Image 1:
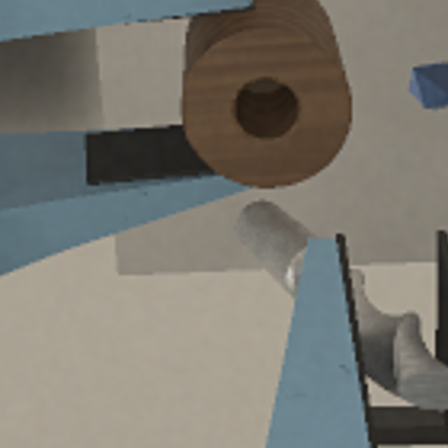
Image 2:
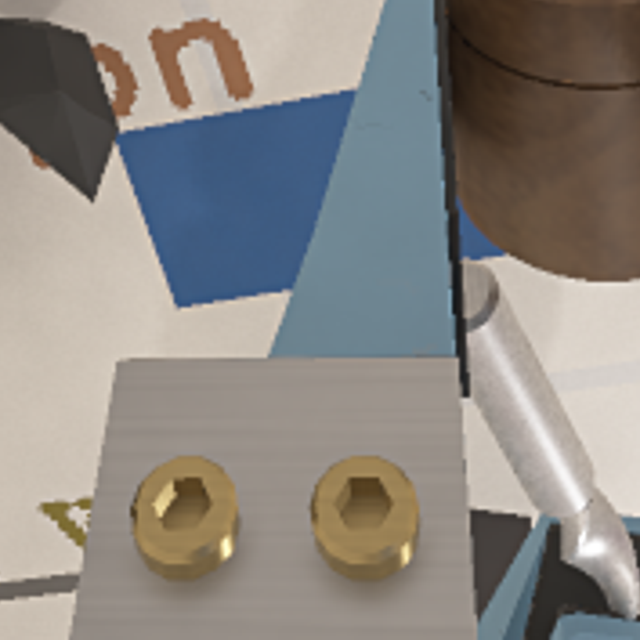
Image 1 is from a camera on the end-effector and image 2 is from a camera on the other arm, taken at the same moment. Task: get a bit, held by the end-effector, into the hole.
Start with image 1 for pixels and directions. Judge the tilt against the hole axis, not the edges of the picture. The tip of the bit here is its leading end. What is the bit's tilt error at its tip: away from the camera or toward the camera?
The tip is off by 16° away from the camera.
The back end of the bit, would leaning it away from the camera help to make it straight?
Yes
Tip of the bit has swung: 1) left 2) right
1
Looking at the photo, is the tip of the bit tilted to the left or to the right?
To the left.
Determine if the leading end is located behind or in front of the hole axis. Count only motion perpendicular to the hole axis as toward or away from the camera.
behind
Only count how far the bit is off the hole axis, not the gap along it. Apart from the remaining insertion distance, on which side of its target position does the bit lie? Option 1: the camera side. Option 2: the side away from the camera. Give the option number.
2
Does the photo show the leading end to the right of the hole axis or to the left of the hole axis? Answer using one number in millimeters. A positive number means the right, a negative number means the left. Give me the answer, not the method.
-2.1
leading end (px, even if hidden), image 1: (261,226)
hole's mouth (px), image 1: (266,110)
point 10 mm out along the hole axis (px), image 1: (269,141)
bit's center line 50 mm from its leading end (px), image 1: (374,329)
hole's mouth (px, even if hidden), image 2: (591,178)
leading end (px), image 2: (458,291)
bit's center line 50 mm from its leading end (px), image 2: (618,587)
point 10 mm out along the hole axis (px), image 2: (594,274)
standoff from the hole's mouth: 9.8 mm
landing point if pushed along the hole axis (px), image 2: (452,198)
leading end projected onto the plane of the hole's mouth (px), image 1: (258,192)
